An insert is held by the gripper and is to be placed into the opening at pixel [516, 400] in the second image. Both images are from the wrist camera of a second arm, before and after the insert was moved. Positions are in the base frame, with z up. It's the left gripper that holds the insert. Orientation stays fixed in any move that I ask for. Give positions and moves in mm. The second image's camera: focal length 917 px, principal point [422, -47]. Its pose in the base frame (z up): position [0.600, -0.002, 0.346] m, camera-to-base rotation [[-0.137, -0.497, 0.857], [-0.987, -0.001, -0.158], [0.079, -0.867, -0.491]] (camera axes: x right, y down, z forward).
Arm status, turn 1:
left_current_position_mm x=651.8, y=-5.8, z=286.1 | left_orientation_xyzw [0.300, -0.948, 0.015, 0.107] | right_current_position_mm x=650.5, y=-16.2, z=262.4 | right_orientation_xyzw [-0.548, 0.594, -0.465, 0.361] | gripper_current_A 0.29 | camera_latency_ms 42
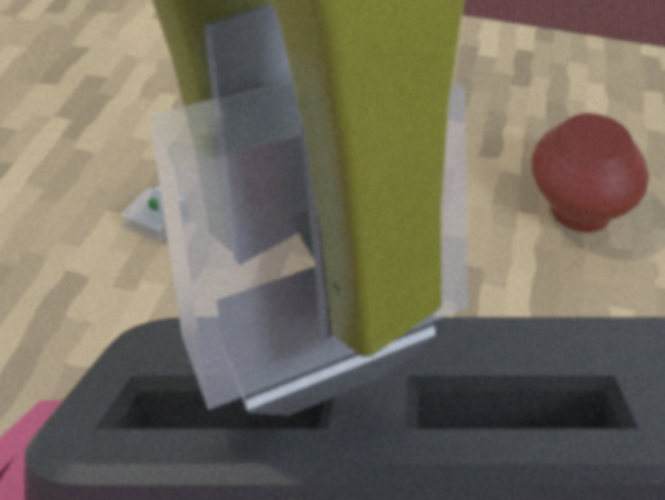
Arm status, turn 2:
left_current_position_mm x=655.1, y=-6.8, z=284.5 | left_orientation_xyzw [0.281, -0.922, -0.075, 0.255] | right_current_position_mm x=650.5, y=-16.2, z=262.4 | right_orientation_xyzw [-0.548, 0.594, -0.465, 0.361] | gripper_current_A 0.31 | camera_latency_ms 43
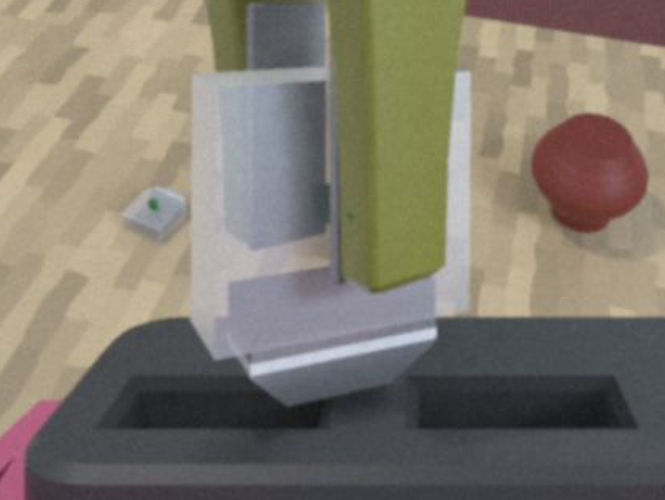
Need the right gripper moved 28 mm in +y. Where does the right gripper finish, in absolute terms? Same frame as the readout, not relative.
x=650.5, y=11.8, z=262.4
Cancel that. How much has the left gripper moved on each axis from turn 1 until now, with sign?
x=3.3, y=-1.0, z=-1.6
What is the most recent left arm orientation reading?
[0.281, -0.922, -0.075, 0.255]
